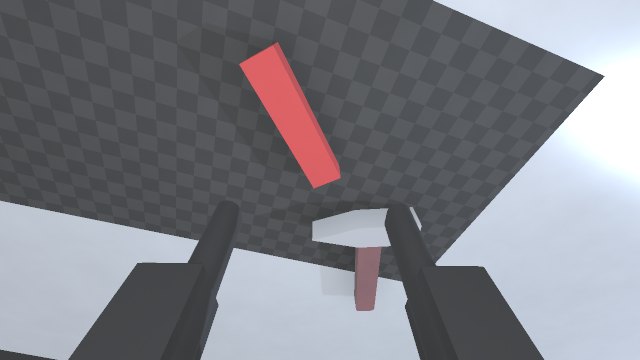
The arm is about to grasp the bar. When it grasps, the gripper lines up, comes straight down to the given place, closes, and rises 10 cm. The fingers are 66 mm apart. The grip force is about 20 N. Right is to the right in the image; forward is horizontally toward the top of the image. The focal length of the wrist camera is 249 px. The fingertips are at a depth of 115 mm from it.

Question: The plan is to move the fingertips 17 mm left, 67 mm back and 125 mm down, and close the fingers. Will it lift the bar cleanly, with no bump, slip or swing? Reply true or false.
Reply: false
